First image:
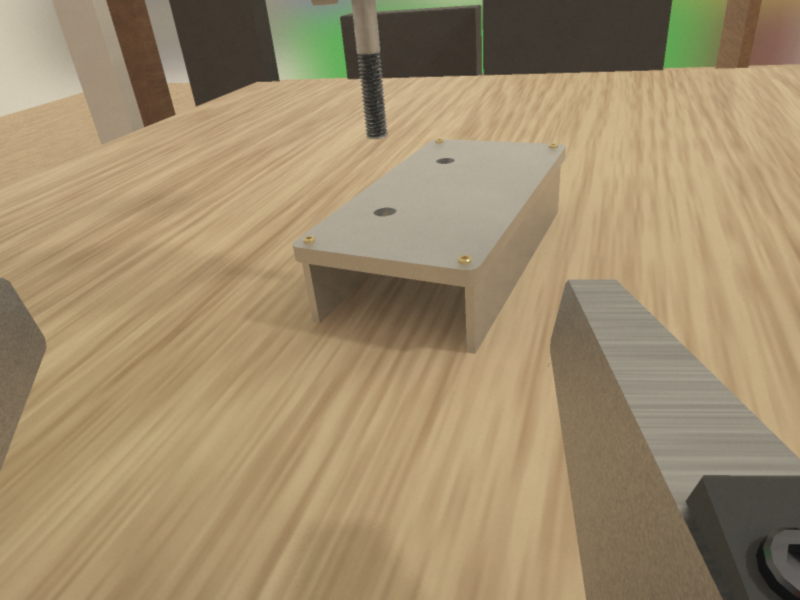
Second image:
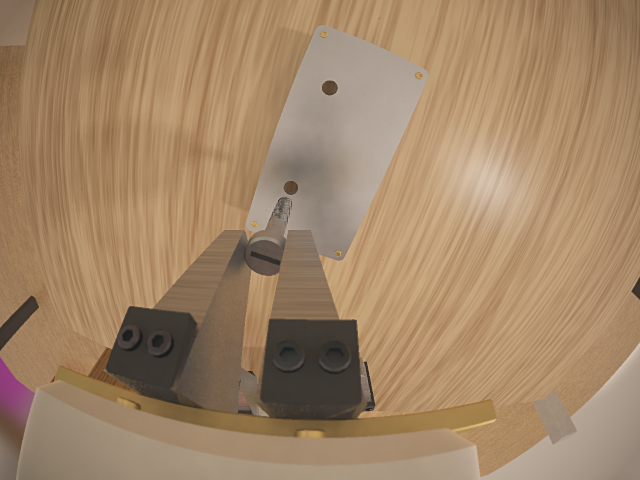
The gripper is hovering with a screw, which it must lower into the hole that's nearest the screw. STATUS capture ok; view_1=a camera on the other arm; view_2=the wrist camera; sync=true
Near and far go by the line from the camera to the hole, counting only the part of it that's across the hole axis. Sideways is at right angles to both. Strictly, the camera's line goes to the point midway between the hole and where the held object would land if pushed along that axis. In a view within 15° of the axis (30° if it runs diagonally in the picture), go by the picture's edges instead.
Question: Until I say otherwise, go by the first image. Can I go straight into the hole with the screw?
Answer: Yes. It's lined up and straight, so slide it straight in.
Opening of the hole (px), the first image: (384, 211)
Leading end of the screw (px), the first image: (377, 136)
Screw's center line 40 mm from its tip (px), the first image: (364, 13)
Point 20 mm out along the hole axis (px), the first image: (379, 160)
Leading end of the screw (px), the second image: (284, 203)
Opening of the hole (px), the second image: (290, 187)
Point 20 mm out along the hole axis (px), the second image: (286, 198)
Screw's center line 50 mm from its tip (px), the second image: (267, 252)
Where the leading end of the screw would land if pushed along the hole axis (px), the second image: (290, 187)
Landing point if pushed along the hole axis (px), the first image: (385, 211)
